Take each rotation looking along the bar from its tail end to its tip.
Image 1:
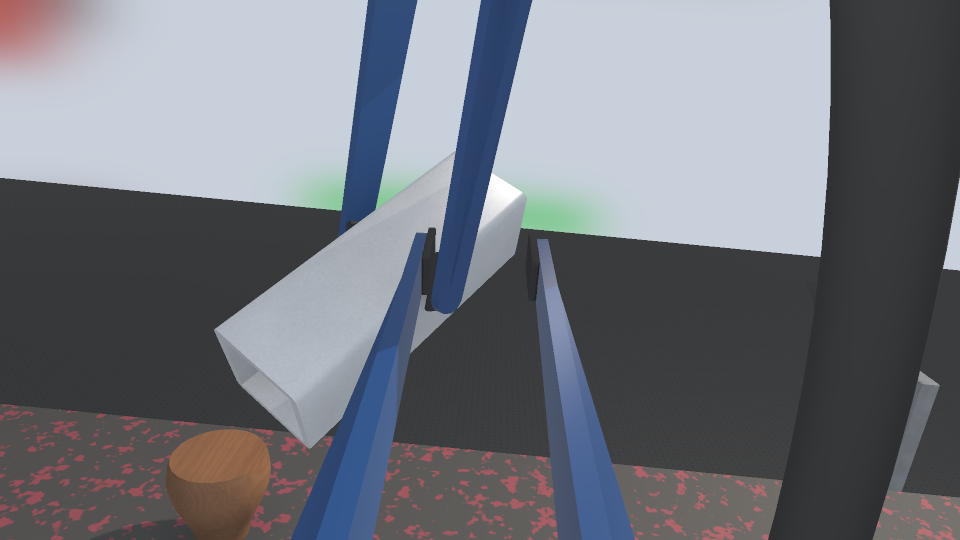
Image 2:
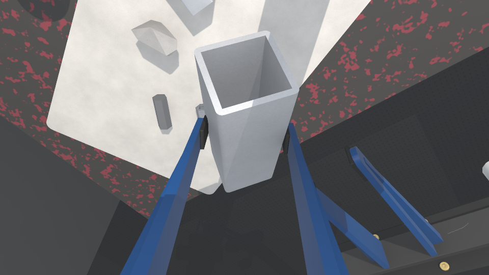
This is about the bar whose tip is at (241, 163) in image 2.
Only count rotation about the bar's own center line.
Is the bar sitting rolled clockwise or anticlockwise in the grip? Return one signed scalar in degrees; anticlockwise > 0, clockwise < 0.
22
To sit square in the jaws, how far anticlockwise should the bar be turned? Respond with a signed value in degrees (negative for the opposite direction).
-22
